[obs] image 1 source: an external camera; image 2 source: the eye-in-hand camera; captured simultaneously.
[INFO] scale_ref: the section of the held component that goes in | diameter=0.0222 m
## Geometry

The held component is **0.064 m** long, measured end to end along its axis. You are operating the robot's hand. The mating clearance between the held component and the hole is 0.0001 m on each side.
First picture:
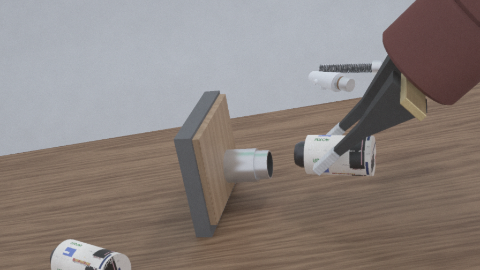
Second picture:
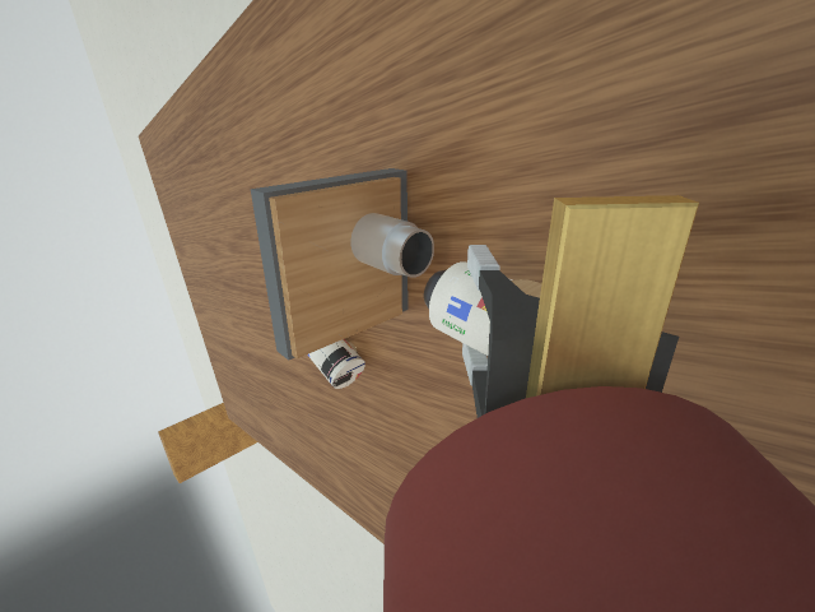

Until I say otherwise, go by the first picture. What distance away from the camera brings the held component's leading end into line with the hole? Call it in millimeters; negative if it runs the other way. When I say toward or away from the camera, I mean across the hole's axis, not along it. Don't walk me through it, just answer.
13

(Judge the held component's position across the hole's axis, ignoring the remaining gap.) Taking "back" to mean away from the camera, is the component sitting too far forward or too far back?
too far forward

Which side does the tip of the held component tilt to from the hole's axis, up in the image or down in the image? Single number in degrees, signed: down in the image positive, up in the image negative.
-3.7

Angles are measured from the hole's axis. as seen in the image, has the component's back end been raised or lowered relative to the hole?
it's been lowered.

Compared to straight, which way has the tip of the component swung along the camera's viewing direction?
Away from the camera

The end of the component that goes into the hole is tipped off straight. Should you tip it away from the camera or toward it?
toward
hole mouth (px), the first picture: [270, 164]
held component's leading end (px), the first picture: [296, 154]
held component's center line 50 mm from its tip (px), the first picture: [356, 155]
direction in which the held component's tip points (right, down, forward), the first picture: [-0.95, -0.02, 0.32]
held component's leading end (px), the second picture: [436, 288]
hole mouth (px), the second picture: [417, 253]
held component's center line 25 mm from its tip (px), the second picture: [480, 308]
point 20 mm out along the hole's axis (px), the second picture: [446, 263]
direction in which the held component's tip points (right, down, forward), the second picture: [-0.69, -0.37, 0.62]
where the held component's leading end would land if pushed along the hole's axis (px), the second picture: [398, 274]
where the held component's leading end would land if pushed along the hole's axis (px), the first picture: [266, 155]
